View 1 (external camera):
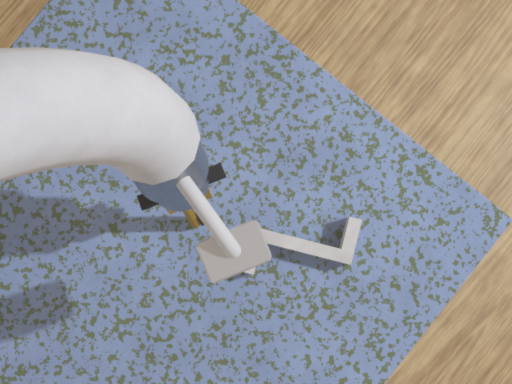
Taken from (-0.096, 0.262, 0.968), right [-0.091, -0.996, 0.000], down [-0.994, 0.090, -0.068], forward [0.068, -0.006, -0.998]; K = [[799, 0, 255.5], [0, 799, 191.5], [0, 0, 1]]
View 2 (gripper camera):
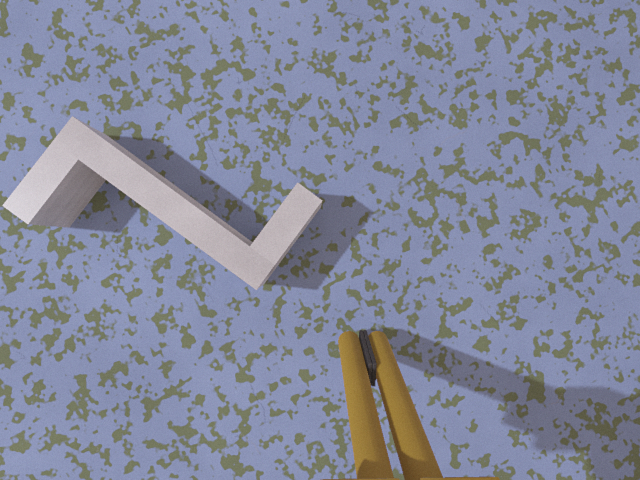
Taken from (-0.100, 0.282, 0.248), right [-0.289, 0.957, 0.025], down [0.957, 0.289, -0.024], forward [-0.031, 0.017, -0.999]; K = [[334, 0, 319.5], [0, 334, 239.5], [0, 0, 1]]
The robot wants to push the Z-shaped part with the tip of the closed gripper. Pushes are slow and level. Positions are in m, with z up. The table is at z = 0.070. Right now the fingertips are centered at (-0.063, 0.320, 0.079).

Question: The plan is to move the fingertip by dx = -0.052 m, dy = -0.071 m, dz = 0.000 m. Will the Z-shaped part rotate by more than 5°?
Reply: Yes
